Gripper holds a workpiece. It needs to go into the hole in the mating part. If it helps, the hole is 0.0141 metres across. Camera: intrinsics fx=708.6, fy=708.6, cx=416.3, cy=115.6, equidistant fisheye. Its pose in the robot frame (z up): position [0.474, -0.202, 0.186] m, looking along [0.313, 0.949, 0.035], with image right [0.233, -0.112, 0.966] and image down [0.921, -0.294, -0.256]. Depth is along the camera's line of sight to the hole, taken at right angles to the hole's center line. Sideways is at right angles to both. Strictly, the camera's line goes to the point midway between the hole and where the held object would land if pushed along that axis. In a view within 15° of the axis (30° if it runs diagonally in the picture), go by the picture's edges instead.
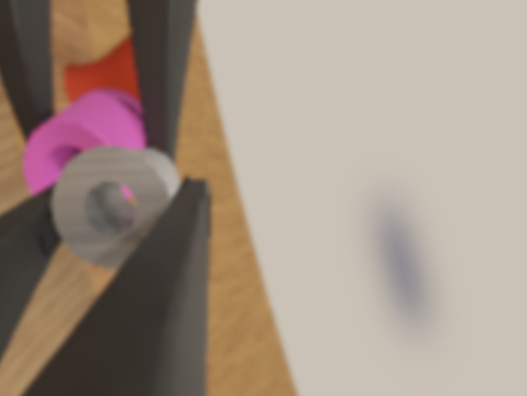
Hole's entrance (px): (71, 176)
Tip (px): (143, 185)
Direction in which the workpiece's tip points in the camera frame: [-0.18, -0.04, 0.98]
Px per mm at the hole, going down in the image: 4.8
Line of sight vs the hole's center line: 36°
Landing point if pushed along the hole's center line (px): (162, 162)
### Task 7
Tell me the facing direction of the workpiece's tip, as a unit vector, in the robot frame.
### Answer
[0.23, 0.96, -0.13]
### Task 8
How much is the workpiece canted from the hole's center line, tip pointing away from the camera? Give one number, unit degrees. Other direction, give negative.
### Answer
19
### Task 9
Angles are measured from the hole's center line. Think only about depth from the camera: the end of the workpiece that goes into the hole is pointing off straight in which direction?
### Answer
Away from the camera
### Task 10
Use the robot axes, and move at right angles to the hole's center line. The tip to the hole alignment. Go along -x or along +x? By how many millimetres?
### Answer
-x, 2 mm
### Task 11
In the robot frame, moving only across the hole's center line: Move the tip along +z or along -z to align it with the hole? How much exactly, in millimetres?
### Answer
-z, 22 mm
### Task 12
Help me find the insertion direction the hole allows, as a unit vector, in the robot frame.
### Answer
[0.00, 0.99, 0.12]
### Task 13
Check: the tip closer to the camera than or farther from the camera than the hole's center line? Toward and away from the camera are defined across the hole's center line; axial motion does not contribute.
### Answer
Closer
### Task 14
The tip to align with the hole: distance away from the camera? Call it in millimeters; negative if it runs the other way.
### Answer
18
